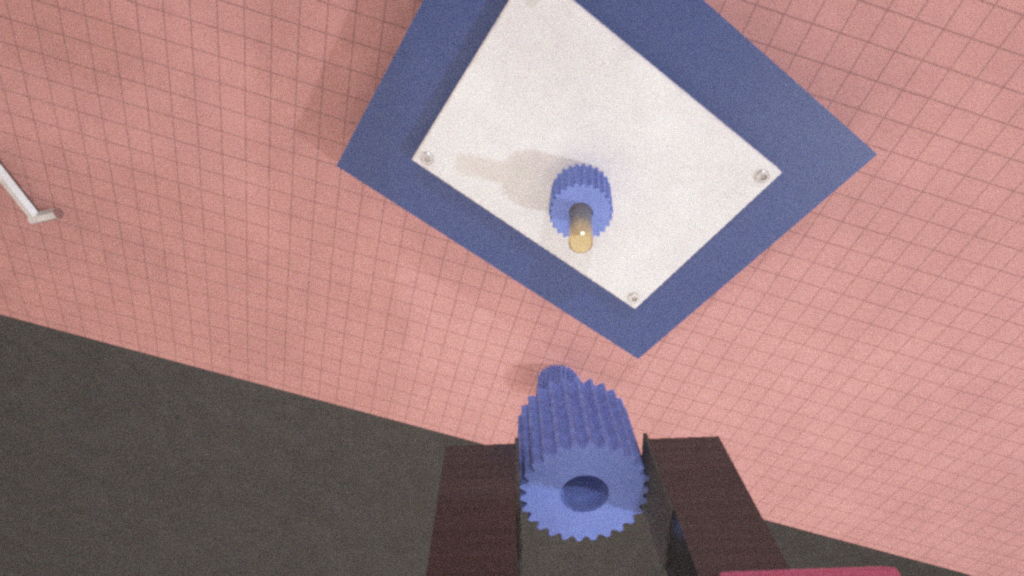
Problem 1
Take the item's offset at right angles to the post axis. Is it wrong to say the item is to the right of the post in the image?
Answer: Yes

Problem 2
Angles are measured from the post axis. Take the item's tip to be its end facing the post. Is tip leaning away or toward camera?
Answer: away

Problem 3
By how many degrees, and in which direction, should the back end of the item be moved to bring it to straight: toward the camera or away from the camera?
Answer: 9°, away from the camera

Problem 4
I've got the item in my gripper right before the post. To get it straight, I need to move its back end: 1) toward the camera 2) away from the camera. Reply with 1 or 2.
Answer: 2

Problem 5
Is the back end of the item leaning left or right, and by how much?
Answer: Right, 7°

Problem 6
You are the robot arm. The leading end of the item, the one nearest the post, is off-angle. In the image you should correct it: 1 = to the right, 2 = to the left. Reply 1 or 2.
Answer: 1

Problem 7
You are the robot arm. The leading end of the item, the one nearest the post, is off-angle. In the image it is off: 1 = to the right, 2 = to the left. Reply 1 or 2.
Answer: 2
